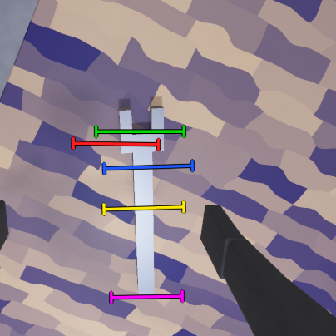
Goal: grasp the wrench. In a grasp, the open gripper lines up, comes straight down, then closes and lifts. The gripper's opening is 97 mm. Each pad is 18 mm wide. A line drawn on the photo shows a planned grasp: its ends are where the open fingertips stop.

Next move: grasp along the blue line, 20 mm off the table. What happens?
The fingers miss it, and close on air.
